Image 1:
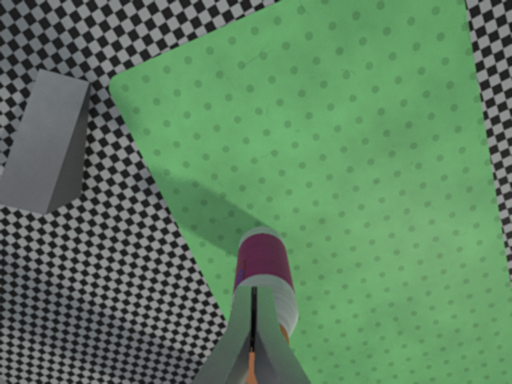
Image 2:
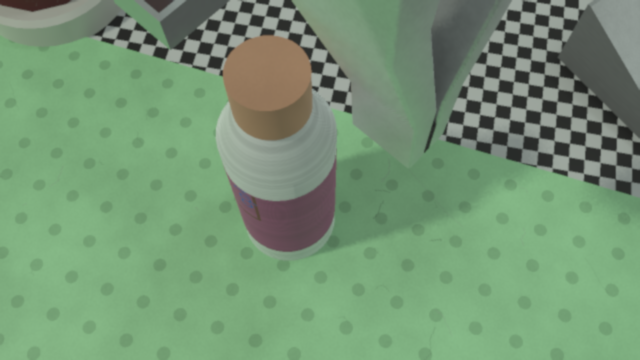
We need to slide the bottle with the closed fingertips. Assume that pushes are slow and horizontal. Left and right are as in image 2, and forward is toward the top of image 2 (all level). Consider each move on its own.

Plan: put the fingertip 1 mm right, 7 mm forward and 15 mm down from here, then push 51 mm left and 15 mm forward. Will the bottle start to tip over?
Yes

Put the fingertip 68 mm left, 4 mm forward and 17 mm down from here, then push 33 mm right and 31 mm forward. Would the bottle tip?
Yes.

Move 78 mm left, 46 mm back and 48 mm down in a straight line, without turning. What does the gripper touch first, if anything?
Nothing
